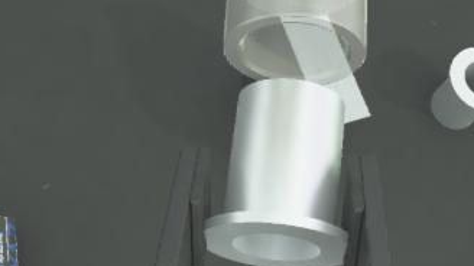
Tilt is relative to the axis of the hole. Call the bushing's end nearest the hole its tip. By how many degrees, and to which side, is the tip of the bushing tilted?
3° to the right

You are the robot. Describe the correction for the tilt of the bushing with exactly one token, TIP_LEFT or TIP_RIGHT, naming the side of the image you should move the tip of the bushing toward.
TIP_LEFT
